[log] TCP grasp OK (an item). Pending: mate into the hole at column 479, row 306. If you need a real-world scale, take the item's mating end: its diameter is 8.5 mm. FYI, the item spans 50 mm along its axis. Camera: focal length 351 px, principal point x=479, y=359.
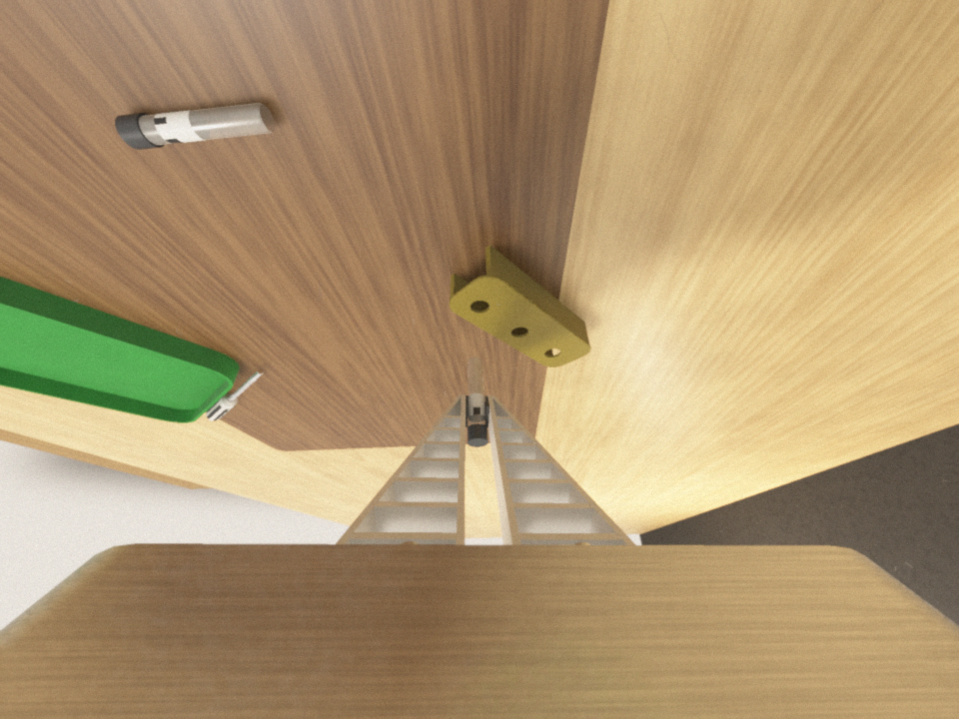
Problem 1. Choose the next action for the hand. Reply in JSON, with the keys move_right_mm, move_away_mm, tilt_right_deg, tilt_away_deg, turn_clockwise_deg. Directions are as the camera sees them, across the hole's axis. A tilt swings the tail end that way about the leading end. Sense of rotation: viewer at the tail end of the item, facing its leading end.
{"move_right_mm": 3.1, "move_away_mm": -32.3, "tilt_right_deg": -1, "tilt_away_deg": 5, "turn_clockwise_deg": 0}
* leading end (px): x=474, y=360
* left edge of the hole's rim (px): x=470, y=307
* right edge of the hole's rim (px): x=489, y=306
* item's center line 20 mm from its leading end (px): x=475, y=390
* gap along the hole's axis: 12.3 mm
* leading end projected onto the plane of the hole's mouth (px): x=474, y=342
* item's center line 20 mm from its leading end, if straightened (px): x=475, y=392
